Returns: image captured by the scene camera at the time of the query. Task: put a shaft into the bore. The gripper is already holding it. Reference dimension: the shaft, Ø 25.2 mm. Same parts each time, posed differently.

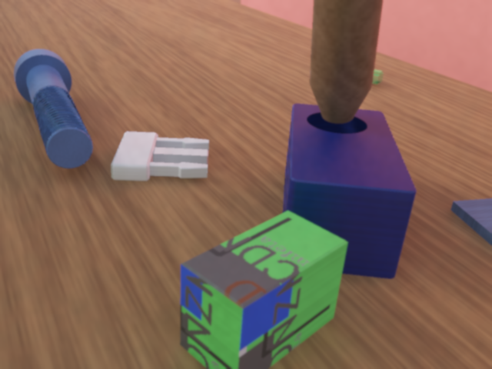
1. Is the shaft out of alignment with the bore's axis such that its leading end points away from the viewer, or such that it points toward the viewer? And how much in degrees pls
away, 11°
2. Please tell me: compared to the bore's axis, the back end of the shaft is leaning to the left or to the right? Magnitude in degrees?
left, 3°
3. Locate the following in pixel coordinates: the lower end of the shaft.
(337, 115)
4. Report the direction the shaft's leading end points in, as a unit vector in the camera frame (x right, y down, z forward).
[0.03, 0.79, 0.61]

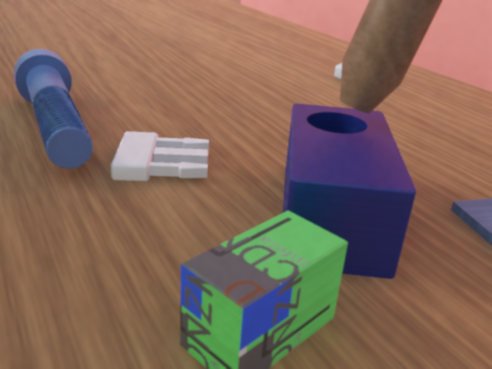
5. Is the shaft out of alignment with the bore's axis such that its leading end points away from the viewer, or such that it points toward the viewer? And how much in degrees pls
toward, 11°
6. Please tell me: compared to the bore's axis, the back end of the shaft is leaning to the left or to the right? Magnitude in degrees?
right, 16°
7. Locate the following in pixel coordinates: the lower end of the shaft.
(354, 106)
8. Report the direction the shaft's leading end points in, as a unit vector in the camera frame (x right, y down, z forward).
[-0.37, 0.87, 0.33]

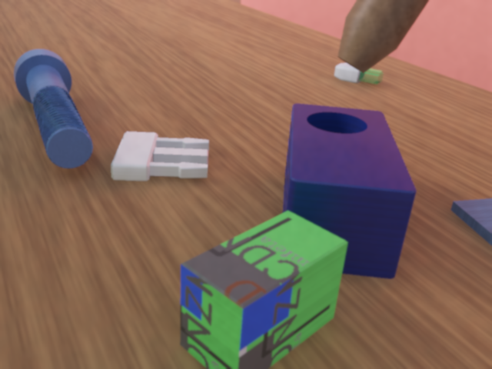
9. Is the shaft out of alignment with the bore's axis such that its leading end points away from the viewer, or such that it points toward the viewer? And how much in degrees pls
toward, 16°
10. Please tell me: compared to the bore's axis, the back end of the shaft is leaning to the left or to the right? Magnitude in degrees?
right, 25°
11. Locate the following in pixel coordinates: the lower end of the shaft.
(350, 64)
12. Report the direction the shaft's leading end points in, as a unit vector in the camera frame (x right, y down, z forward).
[-0.52, 0.82, 0.25]

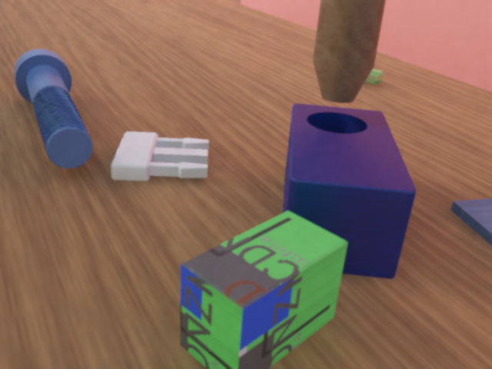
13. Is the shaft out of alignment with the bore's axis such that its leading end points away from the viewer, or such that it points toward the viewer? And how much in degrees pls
toward, 6°
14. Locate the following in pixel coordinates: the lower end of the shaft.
(337, 99)
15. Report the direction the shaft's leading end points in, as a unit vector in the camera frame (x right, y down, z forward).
[-0.08, 0.92, 0.37]

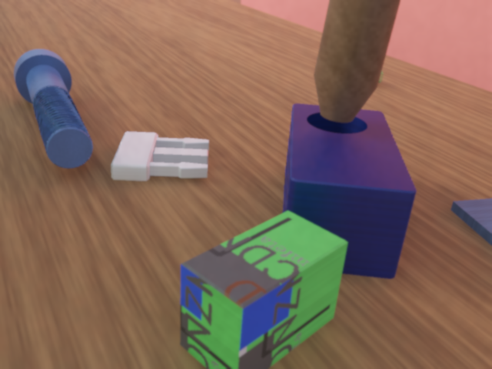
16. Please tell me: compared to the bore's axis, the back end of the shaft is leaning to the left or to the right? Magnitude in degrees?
right, 4°
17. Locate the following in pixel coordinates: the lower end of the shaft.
(336, 116)
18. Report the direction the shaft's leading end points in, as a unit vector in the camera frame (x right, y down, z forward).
[-0.14, 0.88, 0.46]

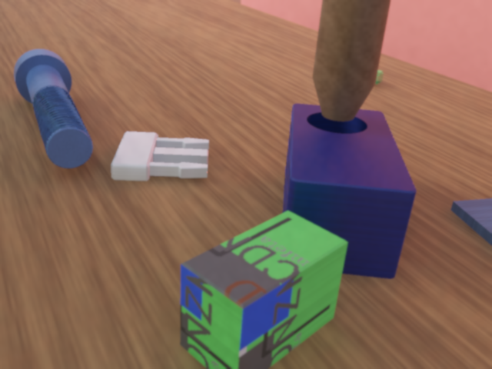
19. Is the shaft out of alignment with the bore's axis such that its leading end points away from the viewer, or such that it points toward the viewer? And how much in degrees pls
0°
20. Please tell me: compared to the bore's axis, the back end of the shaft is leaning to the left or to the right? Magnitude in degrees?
0°
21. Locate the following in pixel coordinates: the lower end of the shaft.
(337, 115)
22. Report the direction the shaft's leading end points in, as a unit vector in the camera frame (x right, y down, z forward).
[-0.07, 0.88, 0.46]

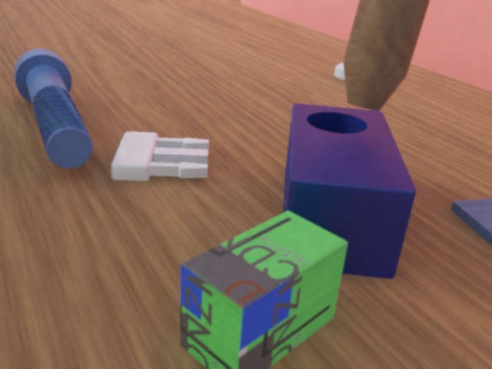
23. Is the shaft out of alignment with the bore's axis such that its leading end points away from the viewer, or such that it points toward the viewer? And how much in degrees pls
toward, 10°
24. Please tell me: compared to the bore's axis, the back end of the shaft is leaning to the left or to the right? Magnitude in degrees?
right, 6°
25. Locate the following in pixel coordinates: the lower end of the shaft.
(363, 106)
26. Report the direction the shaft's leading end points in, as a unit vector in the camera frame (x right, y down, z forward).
[-0.21, 0.92, 0.32]

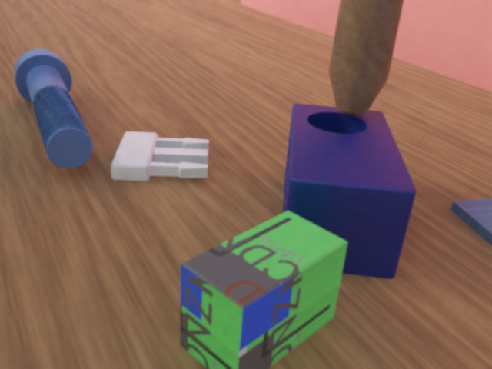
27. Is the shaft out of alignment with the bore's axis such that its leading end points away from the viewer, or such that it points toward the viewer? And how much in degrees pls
toward, 9°
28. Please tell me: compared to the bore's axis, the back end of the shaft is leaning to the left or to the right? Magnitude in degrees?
right, 1°
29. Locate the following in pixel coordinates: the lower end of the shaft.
(351, 110)
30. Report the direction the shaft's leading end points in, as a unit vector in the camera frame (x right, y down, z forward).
[-0.11, 0.94, 0.33]
